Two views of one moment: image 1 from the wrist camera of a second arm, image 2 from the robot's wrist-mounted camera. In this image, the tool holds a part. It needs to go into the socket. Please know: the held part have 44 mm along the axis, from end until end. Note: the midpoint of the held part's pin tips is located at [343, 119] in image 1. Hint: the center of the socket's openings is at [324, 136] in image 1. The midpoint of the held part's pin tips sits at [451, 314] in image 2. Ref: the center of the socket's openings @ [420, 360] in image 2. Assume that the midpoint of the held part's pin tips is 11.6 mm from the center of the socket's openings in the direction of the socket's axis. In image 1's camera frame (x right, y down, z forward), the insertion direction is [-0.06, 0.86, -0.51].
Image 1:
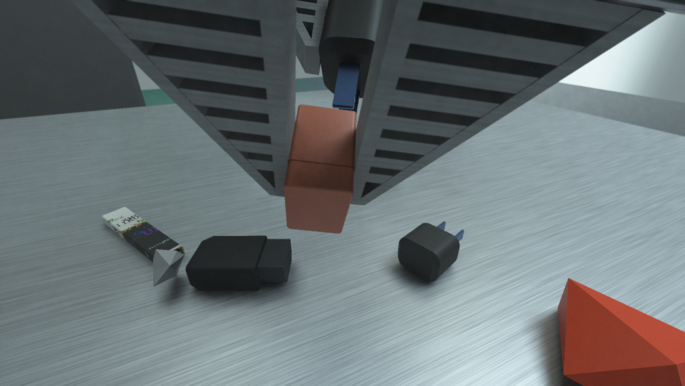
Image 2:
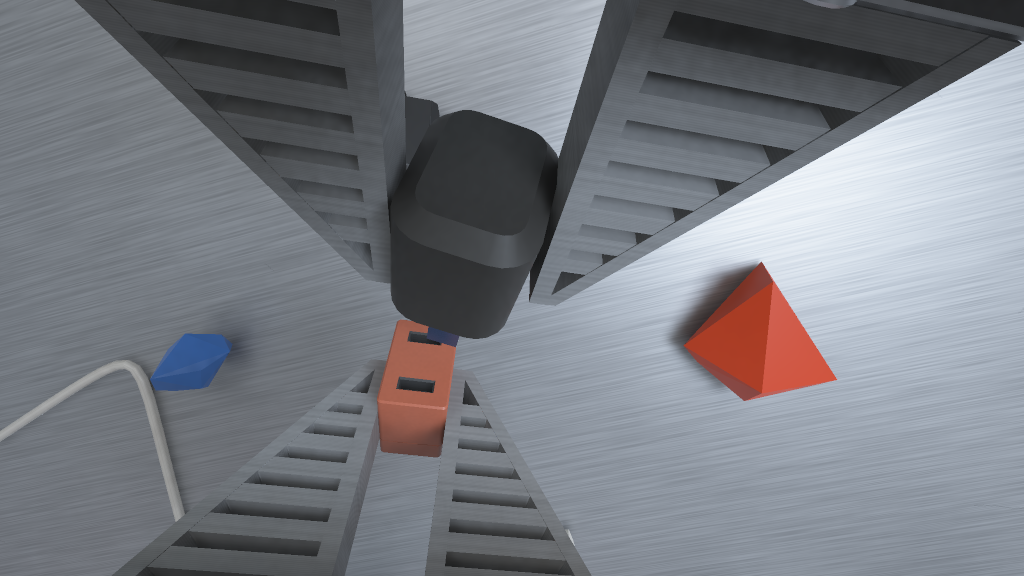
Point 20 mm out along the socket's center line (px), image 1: [330, 87]
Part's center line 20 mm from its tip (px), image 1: [352, 68]
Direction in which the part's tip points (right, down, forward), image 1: [-0.14, 0.94, -0.32]
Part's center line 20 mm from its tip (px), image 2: [463, 263]
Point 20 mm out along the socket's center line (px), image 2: [424, 301]
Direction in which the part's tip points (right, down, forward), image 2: [-0.22, 0.51, 0.83]
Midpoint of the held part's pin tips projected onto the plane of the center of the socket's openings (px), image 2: [447, 347]
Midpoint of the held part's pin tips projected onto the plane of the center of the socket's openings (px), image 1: [341, 149]
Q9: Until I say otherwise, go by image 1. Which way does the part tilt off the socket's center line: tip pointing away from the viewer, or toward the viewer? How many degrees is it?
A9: 12° away
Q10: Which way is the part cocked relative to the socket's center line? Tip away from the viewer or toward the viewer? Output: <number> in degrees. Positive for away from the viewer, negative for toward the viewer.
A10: 12
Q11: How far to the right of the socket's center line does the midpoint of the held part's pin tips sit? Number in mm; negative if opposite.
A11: 5
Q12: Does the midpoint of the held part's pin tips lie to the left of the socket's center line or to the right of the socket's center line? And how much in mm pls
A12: 5 mm right
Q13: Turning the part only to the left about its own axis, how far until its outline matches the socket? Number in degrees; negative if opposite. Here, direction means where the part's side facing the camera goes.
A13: -9
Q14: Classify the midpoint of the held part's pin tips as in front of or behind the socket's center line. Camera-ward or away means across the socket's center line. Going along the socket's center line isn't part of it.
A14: Behind
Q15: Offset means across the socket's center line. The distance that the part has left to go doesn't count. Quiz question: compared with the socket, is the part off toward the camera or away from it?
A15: Away from it
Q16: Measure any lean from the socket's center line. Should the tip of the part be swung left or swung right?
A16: It should be swung right.
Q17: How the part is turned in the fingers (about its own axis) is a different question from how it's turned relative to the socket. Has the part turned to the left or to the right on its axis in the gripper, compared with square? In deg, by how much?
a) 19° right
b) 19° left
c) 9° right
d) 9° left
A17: d
